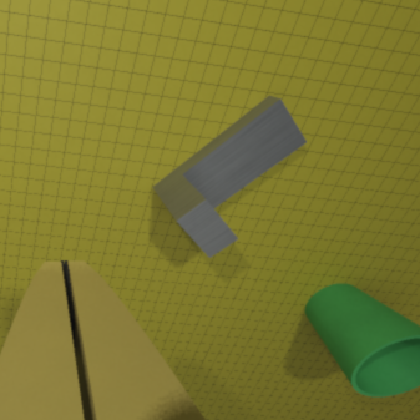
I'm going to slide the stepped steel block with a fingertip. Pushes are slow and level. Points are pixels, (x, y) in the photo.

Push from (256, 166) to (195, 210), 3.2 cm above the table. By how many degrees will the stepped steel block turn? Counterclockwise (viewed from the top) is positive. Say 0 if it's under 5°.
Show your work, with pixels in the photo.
In the photo, it goes mostly left.
The center of mass is at (213, 185). Projected to the push's height, it's at (220, 192).
The push's line passes through the center of mass.
Pushing left, through the center of mass, slides it with almost no turn.
Answer: 0
